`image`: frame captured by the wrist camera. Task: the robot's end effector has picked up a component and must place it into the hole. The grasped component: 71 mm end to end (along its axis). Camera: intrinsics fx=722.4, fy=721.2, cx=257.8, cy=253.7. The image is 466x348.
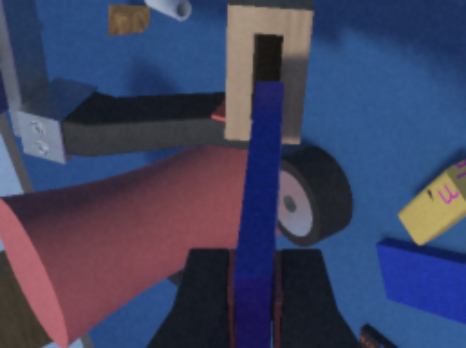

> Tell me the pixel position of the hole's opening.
(266, 79)
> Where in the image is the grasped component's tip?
(269, 124)
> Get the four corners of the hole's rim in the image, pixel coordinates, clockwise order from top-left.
(254, 33), (283, 35), (277, 121), (250, 119)
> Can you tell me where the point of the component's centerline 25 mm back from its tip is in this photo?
(264, 180)
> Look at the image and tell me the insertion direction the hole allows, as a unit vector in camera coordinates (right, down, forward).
[0.06, -0.67, 0.74]
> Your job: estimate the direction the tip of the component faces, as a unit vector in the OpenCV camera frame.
[0.06, -0.67, 0.74]
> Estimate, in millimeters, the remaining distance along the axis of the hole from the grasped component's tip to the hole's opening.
11.8 mm
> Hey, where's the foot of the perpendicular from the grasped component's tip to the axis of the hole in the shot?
(263, 102)
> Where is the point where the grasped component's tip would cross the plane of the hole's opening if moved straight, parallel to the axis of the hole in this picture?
(271, 101)
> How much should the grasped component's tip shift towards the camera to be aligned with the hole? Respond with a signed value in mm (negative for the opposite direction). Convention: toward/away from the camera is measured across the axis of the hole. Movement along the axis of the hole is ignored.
6.3
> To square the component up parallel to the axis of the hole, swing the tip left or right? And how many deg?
0 degrees
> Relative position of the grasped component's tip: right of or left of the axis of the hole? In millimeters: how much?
2.0 mm right
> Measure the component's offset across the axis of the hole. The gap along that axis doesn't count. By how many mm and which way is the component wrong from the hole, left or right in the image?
2.0 mm right
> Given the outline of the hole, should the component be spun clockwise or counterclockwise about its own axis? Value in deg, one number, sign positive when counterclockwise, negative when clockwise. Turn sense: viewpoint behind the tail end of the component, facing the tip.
-2
